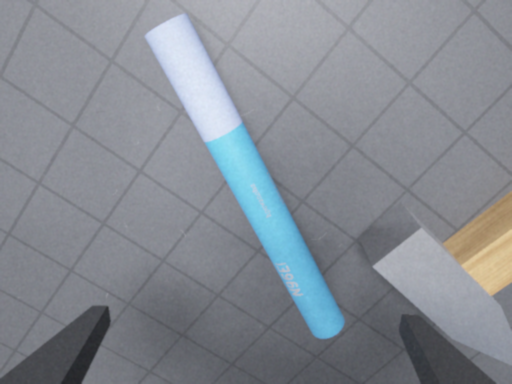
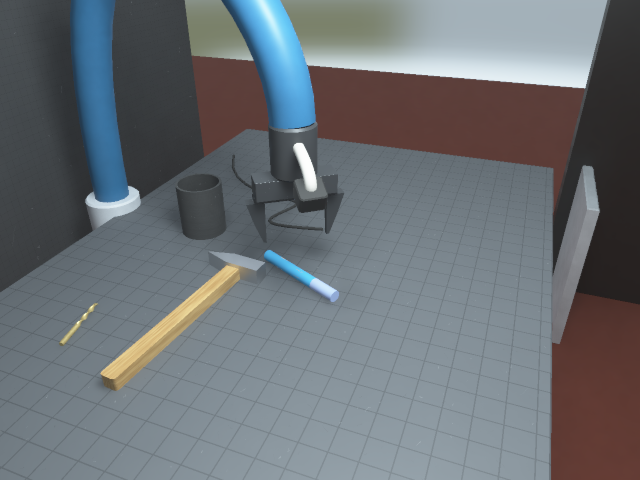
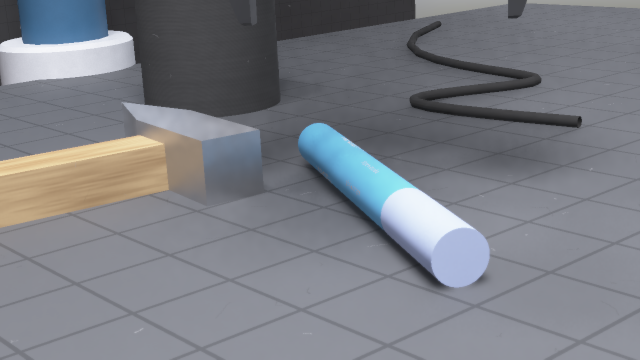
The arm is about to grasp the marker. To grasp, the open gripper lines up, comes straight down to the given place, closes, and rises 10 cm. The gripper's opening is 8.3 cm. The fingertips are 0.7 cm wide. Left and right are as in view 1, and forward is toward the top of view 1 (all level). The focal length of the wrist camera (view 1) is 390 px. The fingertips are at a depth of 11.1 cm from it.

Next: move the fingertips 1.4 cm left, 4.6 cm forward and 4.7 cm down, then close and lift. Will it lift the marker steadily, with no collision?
No.

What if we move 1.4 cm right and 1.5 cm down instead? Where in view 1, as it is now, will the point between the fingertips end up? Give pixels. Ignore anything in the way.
(297, 286)

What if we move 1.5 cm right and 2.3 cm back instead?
(304, 377)

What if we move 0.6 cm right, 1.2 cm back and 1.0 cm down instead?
(274, 325)

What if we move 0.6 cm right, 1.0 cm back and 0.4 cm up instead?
(275, 355)

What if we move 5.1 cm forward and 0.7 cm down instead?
(254, 135)

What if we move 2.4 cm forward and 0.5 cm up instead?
(254, 255)

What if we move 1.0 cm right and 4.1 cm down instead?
(283, 244)
